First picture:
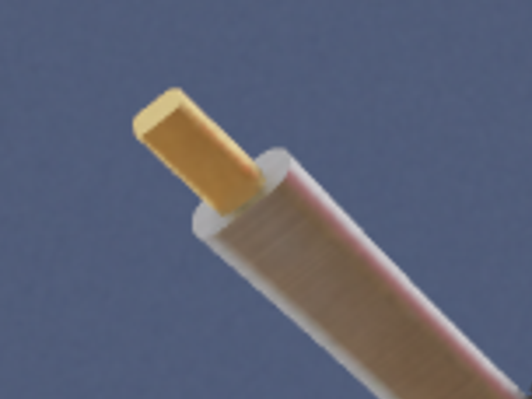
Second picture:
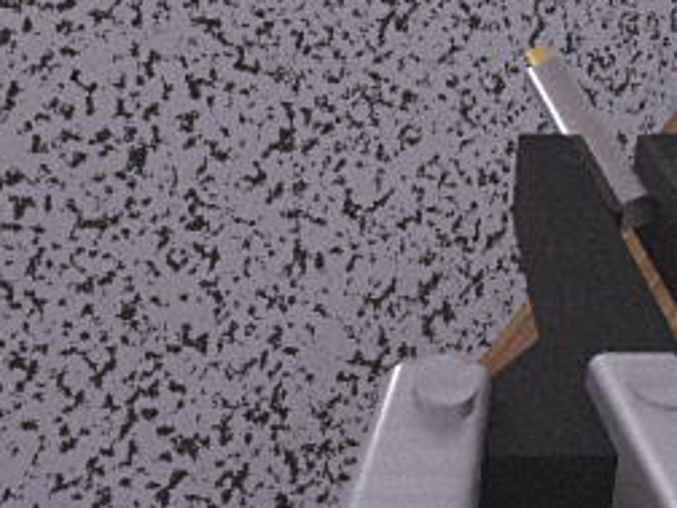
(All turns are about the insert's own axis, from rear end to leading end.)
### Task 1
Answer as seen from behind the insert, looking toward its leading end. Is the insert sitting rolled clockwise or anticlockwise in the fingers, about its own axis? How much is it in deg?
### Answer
anticlockwise, 27°

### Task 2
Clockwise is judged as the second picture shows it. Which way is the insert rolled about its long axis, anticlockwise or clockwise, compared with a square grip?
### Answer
anticlockwise

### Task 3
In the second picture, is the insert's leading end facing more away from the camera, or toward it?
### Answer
away

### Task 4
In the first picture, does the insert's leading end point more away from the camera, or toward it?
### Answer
toward
